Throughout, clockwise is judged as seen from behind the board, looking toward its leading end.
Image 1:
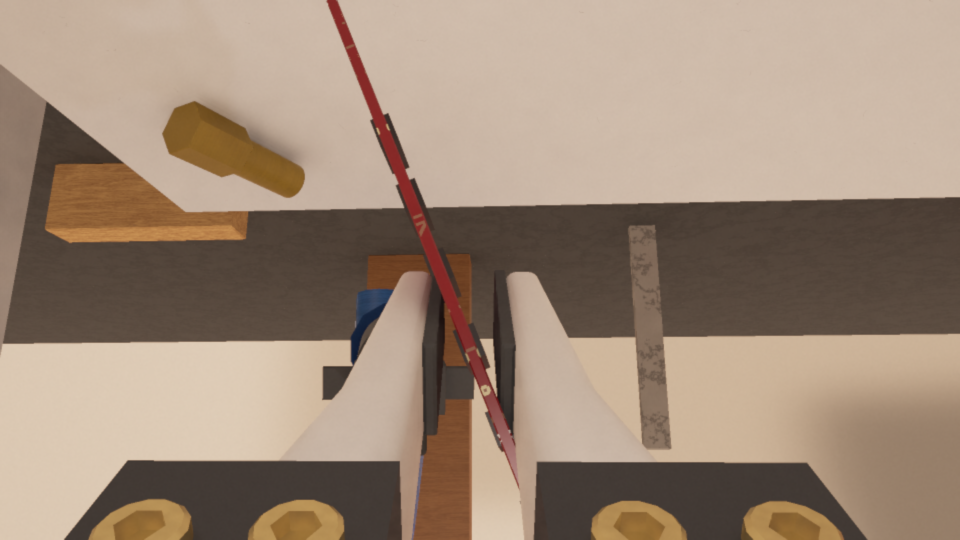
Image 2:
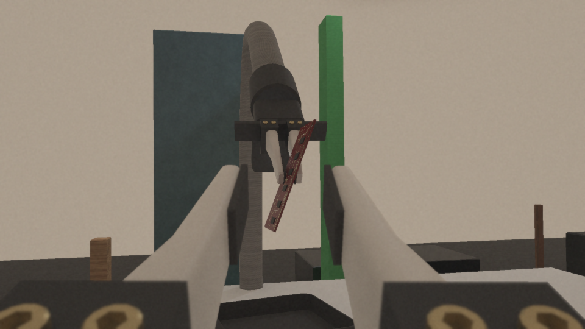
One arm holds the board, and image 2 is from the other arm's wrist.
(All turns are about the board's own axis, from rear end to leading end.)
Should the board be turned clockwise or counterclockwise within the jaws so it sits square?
Clockwise
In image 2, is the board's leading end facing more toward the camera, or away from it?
Toward
